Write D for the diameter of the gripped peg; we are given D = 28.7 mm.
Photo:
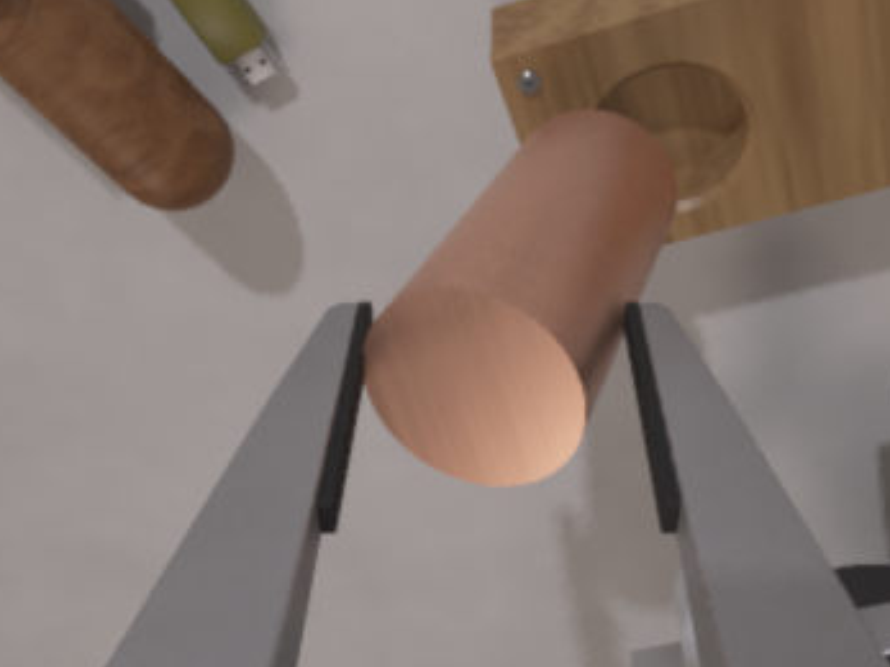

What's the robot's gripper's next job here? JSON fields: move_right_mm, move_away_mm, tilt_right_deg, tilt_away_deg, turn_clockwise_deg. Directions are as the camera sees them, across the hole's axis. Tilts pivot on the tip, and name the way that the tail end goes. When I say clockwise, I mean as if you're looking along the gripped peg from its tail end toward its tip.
{"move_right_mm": 15.0, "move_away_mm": 5.8, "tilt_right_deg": 16, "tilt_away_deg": 12, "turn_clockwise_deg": 0}
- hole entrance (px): (671, 141)
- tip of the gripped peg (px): (594, 189)
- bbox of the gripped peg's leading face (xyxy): [514, 109, 677, 263]
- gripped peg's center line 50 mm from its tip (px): (498, 345)
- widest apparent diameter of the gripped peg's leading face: 168 px
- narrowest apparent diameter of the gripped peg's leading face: 149 px
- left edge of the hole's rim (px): (594, 159)
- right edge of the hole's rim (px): (749, 124)
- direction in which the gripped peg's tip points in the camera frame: [0.33, -0.47, 0.82]
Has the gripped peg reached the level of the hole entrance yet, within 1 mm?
no
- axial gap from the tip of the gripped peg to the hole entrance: 19 mm
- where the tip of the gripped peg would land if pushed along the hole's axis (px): (586, 133)
